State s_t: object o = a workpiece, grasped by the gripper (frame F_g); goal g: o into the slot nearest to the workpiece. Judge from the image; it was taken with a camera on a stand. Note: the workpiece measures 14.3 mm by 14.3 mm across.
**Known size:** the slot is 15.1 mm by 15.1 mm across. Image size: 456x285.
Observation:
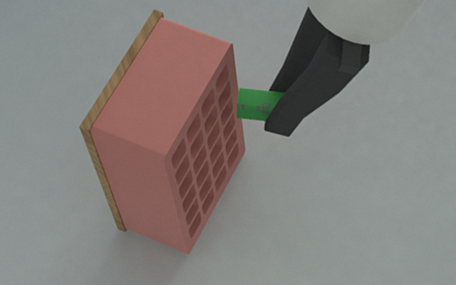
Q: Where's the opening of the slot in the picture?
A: (224, 96)
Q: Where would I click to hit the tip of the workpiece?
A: (238, 103)
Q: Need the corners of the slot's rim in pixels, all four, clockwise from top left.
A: (229, 79), (231, 93), (220, 112), (218, 99)
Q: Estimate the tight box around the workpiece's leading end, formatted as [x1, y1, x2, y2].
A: [236, 86, 239, 119]
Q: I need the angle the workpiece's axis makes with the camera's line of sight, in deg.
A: 87
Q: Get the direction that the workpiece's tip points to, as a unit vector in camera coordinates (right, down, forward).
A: [-0.99, -0.11, 0.00]
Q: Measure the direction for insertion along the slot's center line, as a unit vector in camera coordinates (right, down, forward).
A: [-0.91, -0.35, 0.23]
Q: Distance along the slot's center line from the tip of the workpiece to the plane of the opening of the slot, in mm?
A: 8.7 mm
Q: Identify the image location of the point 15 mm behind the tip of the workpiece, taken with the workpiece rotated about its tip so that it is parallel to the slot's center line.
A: (260, 111)
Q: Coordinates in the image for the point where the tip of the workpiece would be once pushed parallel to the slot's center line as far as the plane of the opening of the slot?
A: (224, 98)
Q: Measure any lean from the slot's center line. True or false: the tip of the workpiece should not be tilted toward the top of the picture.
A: False
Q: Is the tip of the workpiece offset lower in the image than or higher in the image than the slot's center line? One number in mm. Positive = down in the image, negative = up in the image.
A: 0.9
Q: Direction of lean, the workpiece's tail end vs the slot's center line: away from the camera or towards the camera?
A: away
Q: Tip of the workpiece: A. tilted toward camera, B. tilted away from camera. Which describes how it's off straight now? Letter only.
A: A
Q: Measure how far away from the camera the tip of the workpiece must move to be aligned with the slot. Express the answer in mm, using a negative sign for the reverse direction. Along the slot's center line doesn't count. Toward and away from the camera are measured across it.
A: -1.6
